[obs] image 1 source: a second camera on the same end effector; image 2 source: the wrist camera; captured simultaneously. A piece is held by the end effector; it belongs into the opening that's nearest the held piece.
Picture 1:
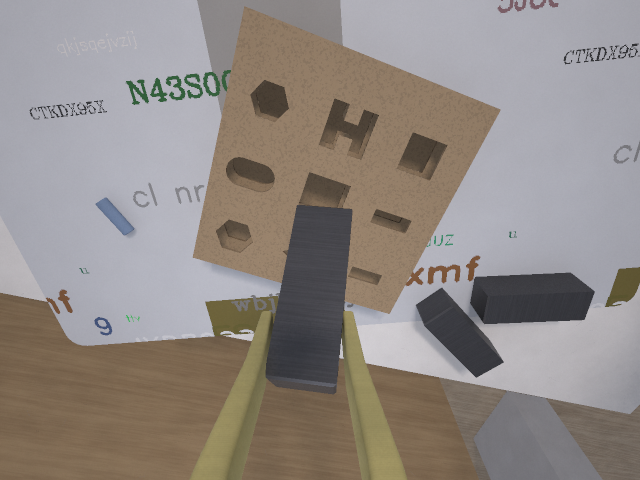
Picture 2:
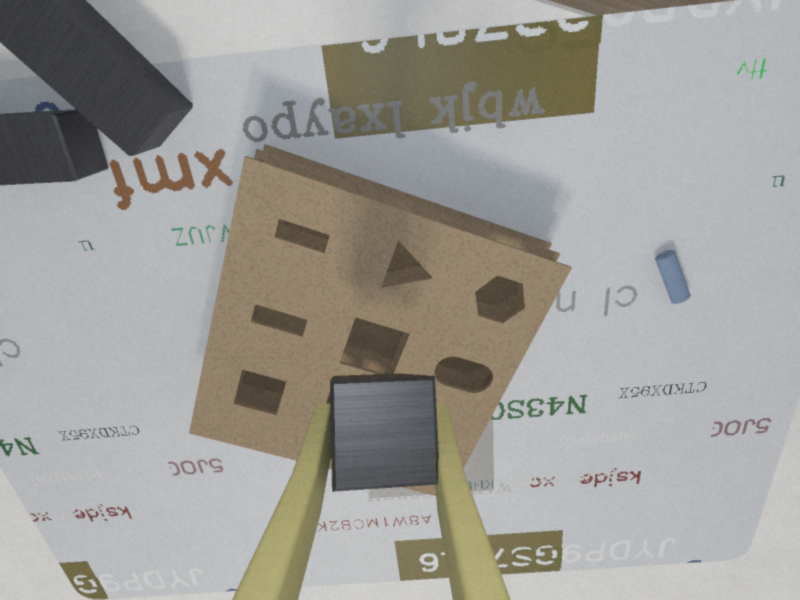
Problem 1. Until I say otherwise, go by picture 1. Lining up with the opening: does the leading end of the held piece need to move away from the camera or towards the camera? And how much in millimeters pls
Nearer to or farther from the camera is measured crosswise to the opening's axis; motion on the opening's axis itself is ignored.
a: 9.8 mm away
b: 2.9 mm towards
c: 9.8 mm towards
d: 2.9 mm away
d

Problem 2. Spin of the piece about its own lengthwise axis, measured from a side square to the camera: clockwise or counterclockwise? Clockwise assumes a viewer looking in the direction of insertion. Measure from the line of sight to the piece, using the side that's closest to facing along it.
Counterclockwise

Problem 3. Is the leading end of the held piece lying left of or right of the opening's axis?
Right

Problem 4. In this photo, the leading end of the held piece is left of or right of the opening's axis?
Right

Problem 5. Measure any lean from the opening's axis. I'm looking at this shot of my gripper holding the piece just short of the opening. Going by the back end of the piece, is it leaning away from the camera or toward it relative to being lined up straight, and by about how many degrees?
Away from the camera, 34°

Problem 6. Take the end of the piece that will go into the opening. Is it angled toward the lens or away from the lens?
Toward the lens

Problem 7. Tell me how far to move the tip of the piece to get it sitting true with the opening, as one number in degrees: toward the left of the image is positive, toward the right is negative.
8°

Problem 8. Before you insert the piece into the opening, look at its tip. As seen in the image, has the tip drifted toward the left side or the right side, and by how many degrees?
The right side, 8 degrees

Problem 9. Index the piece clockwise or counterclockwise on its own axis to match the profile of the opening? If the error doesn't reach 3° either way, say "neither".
Clockwise

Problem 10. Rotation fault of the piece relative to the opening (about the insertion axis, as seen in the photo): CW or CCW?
CCW

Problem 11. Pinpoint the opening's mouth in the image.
(323, 199)

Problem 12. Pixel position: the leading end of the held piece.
(325, 220)

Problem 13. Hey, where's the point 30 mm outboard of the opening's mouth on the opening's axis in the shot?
(323, 214)

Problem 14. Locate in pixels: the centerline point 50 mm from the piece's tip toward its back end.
(314, 301)

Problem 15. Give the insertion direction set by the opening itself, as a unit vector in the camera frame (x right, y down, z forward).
[0.00, -0.44, 0.90]

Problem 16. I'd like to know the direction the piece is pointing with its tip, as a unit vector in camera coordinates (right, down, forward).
[0.12, -0.86, 0.50]

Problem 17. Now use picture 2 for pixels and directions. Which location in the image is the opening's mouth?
(374, 348)

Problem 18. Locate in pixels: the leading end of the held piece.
(367, 407)

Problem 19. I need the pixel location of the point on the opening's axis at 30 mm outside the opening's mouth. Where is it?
(371, 380)

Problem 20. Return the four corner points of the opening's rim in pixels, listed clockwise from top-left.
(355, 317), (410, 333), (391, 378), (339, 363)

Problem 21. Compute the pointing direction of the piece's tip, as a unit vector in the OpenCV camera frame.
[-0.12, 0.14, 0.98]

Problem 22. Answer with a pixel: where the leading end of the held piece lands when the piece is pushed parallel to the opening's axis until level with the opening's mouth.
(372, 353)

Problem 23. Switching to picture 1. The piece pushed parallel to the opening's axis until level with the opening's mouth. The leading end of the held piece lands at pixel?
(324, 195)
